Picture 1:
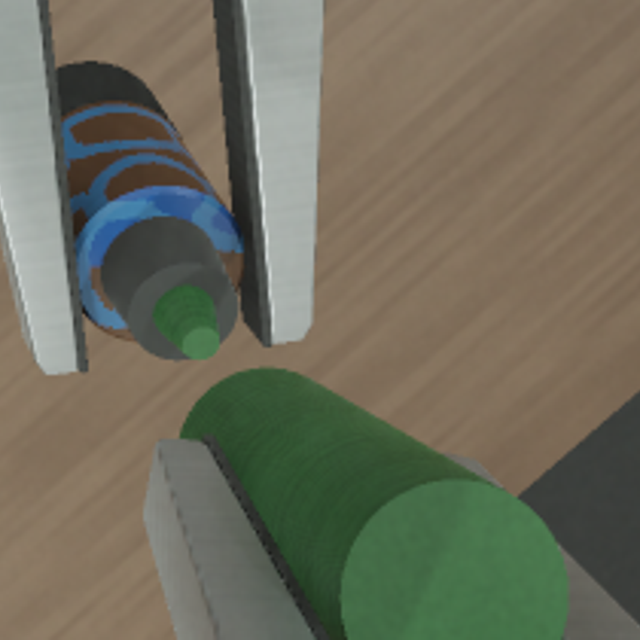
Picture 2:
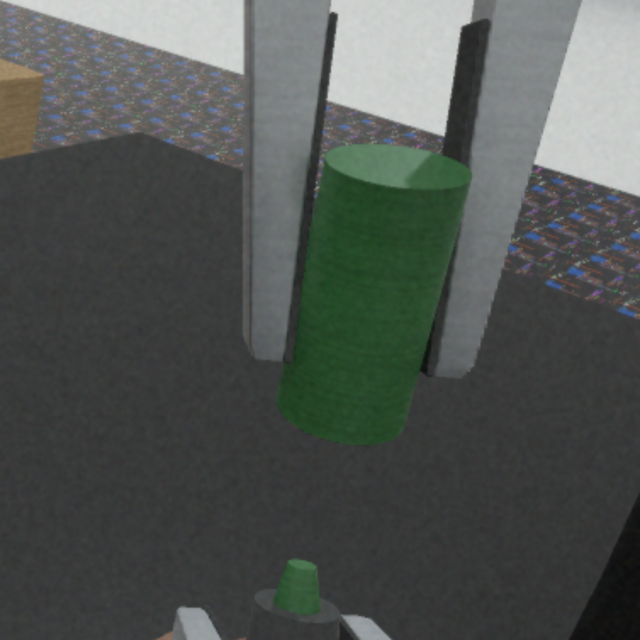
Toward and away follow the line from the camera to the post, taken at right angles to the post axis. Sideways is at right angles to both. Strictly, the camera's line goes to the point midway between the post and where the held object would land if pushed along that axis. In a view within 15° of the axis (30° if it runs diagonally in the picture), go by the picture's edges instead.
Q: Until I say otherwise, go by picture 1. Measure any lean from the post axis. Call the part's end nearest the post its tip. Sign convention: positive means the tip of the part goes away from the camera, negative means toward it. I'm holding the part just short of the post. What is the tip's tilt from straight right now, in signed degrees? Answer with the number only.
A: 17

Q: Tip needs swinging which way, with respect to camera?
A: Toward the camera.

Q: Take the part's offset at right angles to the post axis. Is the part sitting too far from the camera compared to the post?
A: No

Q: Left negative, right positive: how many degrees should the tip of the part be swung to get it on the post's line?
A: 11°
